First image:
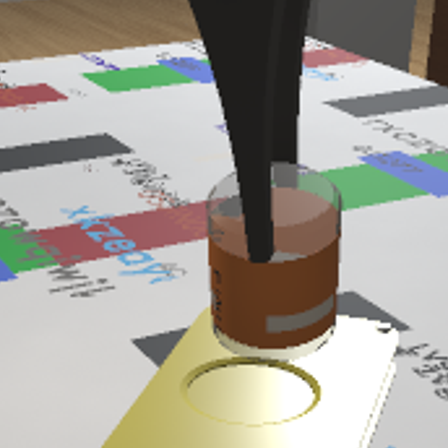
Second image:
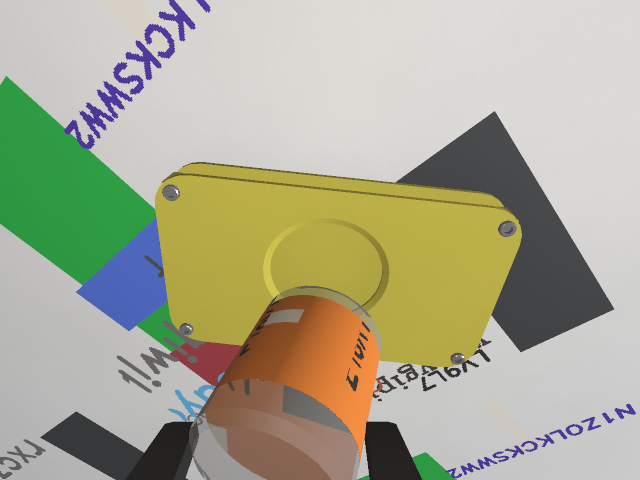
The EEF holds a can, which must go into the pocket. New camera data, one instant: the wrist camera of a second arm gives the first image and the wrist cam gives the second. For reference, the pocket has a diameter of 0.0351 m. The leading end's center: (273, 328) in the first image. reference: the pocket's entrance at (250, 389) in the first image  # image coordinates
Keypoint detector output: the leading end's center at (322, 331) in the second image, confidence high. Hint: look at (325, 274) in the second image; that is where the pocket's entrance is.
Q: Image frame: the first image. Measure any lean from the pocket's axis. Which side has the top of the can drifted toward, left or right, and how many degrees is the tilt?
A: Left, 3°

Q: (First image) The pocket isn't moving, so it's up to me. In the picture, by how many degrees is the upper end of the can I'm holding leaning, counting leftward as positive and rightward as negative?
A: 3°

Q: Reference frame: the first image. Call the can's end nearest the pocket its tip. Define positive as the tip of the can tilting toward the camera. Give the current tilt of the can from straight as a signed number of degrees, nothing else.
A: -12

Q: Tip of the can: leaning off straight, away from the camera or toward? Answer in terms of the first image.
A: Away

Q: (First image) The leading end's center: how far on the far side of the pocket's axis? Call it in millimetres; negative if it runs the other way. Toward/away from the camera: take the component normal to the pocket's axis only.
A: -1

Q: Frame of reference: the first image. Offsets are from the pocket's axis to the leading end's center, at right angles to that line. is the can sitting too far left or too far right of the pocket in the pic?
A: too far right

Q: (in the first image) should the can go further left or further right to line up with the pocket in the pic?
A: further left

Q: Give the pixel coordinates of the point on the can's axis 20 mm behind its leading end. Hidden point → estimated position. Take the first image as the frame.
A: (273, 265)

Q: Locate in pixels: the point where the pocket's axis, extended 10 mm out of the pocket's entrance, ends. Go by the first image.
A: (251, 356)

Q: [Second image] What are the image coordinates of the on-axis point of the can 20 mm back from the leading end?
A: (298, 389)

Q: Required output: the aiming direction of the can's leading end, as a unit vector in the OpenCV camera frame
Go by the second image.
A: [0.27, -0.46, 0.85]

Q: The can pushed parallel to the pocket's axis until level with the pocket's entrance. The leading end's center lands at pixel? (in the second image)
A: (325, 289)

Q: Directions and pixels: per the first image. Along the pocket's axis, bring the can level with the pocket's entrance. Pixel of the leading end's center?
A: (270, 391)
